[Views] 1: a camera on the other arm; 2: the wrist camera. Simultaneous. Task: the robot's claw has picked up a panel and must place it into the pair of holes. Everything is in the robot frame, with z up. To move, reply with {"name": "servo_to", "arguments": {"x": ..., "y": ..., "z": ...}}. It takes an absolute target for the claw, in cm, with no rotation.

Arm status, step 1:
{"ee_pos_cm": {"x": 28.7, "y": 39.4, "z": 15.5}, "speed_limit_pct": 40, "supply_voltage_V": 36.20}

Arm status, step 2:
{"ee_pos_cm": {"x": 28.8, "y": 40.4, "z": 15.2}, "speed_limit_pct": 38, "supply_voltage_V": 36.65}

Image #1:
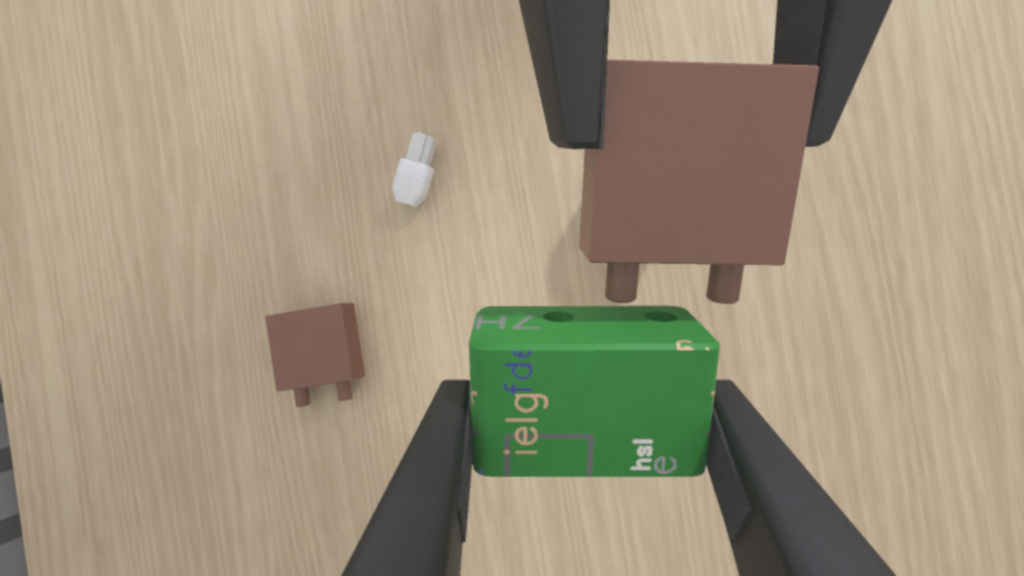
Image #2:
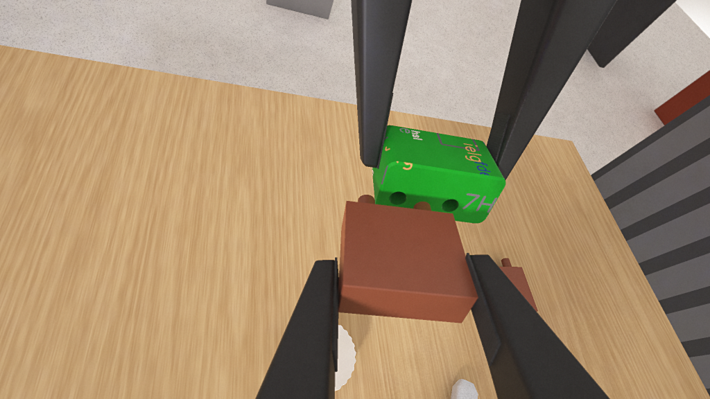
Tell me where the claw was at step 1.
{"x": 28.7, "y": 39.4, "z": 15.5}
